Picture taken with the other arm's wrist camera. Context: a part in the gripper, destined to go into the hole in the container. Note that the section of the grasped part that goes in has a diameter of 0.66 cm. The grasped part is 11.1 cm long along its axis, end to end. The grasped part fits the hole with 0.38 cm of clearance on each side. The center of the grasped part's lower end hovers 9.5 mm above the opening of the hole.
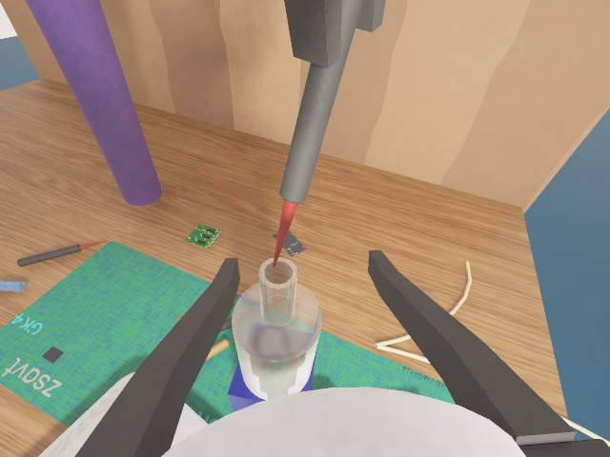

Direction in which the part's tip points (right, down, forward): [-0.26, 0.84, 0.47]
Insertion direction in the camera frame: [-0.07, 0.70, 0.71]
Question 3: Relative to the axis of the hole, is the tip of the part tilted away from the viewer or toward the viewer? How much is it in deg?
Toward, 14.7°
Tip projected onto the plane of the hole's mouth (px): [273, 277]
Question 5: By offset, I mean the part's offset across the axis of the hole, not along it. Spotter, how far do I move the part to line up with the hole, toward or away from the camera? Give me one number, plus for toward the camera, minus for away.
-3.5 mm
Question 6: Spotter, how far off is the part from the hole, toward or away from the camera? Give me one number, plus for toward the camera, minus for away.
+3.5 mm
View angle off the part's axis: 53.1°
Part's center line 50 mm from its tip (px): [300, 167]
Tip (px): [273, 266]
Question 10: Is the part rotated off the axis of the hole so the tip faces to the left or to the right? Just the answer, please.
Left
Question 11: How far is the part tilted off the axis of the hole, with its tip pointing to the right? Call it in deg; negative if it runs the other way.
-11.7
